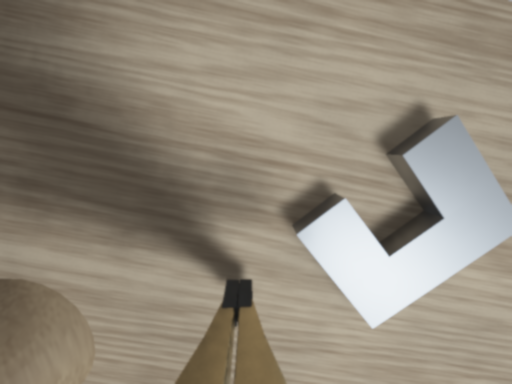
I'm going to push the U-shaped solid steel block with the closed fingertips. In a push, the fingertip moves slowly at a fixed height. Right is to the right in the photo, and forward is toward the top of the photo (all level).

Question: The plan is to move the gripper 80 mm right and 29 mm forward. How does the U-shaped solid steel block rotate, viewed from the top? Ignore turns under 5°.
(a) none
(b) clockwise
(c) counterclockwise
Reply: a
